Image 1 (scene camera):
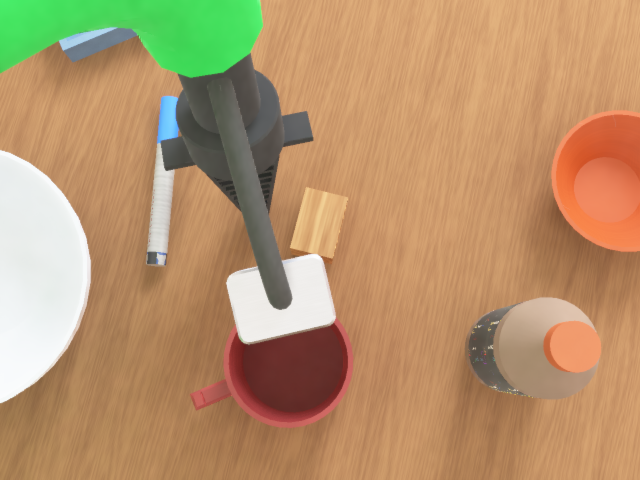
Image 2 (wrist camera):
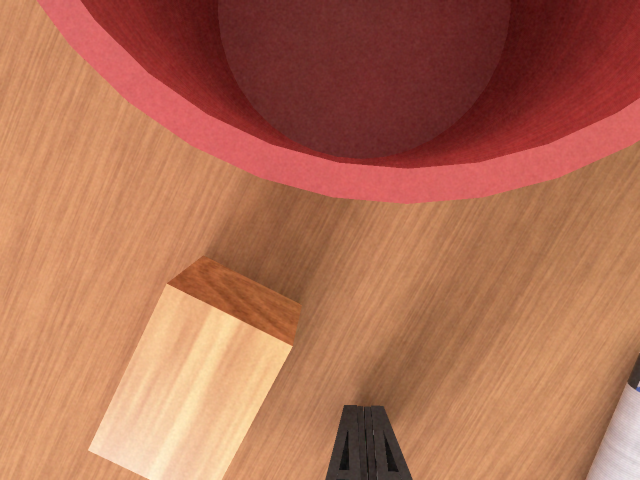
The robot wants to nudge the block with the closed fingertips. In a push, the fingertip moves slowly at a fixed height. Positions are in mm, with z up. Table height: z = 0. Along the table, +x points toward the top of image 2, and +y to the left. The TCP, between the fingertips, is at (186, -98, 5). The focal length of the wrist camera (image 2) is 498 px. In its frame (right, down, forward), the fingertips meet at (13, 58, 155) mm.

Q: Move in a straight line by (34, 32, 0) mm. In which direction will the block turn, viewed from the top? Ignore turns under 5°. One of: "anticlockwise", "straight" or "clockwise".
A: anticlockwise

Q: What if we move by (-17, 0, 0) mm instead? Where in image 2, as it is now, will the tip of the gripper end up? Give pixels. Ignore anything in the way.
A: (361, 476)

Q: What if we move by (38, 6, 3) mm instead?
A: (343, 311)

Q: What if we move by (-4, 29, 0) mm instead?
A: (270, 436)
